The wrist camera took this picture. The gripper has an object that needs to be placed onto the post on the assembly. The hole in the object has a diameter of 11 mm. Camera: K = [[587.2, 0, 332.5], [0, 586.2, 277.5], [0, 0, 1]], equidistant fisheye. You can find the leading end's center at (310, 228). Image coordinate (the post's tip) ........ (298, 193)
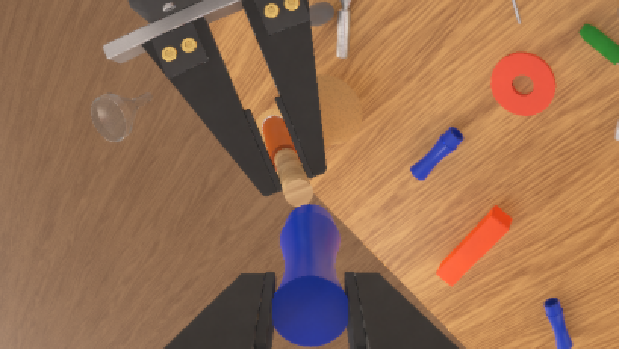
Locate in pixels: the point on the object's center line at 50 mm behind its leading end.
(310, 300)

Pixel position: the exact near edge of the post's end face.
(293, 180)

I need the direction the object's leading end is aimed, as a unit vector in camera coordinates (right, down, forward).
[-0.04, -0.41, 0.91]

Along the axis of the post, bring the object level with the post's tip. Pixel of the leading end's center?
(298, 197)

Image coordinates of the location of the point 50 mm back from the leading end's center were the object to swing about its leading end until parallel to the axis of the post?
(336, 301)

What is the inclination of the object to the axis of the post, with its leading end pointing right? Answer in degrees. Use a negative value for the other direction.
6

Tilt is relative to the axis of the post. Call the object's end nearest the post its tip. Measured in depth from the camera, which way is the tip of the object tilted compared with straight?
Away from the camera
